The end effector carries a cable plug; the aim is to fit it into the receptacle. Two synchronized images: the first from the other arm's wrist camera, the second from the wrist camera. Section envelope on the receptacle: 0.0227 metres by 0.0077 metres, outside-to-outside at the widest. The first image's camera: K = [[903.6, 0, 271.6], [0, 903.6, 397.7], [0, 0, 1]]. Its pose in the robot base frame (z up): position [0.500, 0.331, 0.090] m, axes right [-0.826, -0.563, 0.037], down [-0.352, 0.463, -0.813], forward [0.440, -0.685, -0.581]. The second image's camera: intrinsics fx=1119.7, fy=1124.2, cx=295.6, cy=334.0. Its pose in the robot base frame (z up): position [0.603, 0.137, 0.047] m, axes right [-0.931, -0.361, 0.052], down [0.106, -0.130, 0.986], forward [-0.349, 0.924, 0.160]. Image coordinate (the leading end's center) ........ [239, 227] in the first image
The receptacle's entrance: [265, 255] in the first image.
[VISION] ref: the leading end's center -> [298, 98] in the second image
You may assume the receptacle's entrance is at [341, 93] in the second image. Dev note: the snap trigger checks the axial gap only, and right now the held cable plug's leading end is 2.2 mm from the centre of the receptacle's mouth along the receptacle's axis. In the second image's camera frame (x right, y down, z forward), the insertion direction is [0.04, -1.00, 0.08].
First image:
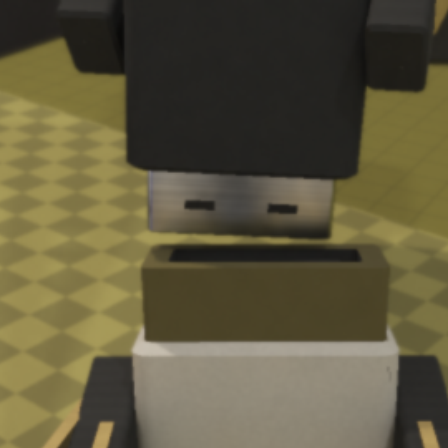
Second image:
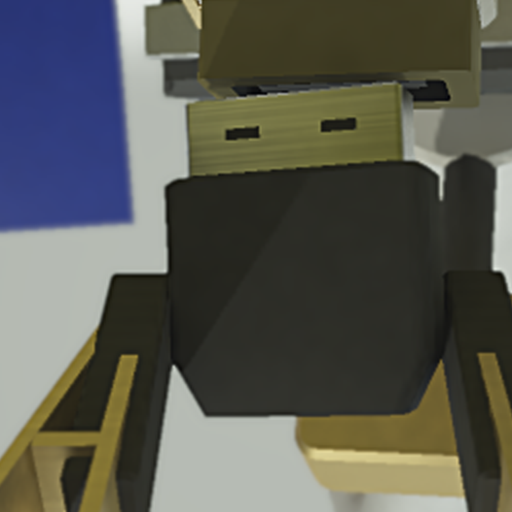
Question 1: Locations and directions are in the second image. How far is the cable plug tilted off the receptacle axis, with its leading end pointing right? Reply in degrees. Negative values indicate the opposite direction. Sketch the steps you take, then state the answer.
Leading end at [298, 98]
30 mm back along its center line: [310, 393]
If it were straight, that would be at [286, 393]
The difference has a component of 23.7 px right
At about 9.88 px/mm, that's 23.7 / 9.88 = 2.4 mm
Its rear end leans asin(2.4 / 30) = 5° that way, so its leading end points left
Answer: -5

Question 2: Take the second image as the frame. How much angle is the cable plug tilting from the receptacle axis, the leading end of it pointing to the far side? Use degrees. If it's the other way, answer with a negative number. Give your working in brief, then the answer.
If it were straight, the cable plug would be seen about 74° from end-on
It's seen about 79° from end-on
Its rear end leans 79 - 74 = 5° to the far side, so its leading end points to the near side
Answer: -5

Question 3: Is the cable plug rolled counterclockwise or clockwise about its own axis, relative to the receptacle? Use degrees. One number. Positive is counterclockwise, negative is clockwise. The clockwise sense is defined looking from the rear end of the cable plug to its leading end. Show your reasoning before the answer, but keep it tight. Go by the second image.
Across its leading end, its midline runs from [195, 108] to [407, 88]
Matched to the receptacle, that would run from [193, 107] to [408, 89]
So it's rolled about 2° counterclockwise
Answer: +2

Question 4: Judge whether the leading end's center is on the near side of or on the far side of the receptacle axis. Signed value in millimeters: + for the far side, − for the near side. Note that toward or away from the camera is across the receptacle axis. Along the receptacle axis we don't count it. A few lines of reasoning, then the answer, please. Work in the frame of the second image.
The second image: leading end at [298, 98], receptacle at [341, 93]
The first image: leading end at [239, 227], receptacle at [265, 255]
Let g be the gap along the axis, d the offset away from the second image's camera, and s the offset to the right in the second image
s ≈ -4.5 mm
In the second image it looks 0.6 mm out along the axis: 0.96 g + 0.28 d + 0.01 s = 0.6
In the first image it looks 3.4 mm out along the axis: 0.98 g - 0.21 d - 0.05 s = 3.4
Solving: g = 2.2 mm, d = -5.1 mm
Answer: -5.1

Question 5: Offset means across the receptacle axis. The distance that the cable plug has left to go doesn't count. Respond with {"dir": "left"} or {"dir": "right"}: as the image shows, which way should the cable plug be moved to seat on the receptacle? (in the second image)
{"dir": "right"}

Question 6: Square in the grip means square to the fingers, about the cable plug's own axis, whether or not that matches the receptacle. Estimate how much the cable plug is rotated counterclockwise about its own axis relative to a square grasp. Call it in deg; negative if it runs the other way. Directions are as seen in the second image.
+15

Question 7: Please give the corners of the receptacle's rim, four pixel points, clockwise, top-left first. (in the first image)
[173, 248], [357, 248], [363, 262], [167, 262]

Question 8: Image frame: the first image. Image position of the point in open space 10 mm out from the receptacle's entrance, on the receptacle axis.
[265, 169]

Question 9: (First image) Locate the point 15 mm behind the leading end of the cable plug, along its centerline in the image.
[245, 103]

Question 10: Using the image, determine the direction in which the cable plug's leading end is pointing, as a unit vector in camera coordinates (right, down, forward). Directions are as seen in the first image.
[-0.06, 0.89, 0.46]

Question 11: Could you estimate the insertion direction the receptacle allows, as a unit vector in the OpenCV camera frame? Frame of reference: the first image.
[0.00, 0.93, 0.36]

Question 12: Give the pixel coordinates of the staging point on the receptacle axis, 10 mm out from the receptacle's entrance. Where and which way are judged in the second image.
[337, 186]

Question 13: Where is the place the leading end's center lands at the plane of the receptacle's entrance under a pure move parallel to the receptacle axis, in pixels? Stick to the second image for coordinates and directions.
[299, 77]

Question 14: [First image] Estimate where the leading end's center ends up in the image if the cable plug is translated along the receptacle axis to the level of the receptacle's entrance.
[239, 245]
